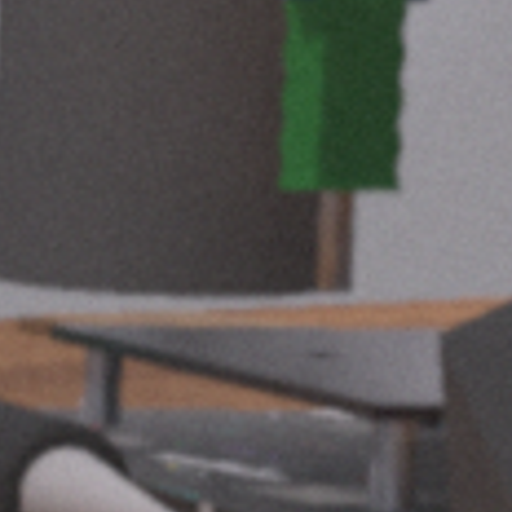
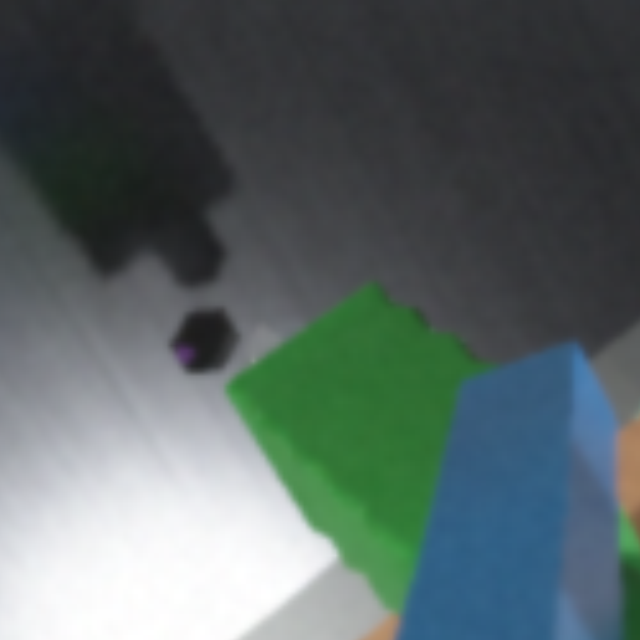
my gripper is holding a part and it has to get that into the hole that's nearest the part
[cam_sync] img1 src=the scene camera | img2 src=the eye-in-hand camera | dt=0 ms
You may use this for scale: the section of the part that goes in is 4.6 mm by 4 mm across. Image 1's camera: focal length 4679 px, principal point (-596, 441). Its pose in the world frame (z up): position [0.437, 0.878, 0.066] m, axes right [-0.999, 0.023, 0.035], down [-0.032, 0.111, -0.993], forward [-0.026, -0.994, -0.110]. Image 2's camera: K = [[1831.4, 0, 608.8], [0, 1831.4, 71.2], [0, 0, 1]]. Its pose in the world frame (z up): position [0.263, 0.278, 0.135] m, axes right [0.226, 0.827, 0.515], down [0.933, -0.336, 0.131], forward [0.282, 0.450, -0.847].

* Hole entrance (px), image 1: (321, 355)
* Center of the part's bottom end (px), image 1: (335, 292)
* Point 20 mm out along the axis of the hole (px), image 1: (331, 193)
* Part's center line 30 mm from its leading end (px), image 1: (345, 48)
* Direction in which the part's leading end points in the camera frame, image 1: [-0.03, 1.00, 0.08]
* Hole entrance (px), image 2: (205, 341)
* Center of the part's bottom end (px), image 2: (276, 348)
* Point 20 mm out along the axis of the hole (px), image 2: (316, 427)
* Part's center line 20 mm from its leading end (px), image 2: (394, 449)
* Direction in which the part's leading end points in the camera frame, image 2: [-0.49, -0.15, 0.86]
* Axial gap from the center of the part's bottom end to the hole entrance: 7.9 mm
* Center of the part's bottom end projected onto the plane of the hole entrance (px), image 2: (234, 319)
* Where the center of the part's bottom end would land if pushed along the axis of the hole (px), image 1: (331, 357)

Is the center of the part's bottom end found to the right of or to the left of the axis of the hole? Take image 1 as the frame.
Right

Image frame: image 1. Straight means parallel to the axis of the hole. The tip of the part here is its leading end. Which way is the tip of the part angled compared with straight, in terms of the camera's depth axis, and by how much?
Toward the camera, 2°

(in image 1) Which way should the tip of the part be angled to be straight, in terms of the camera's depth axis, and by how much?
Away from the camera, 2°

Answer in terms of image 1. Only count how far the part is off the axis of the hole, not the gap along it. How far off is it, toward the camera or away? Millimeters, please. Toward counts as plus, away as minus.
+2.2 mm
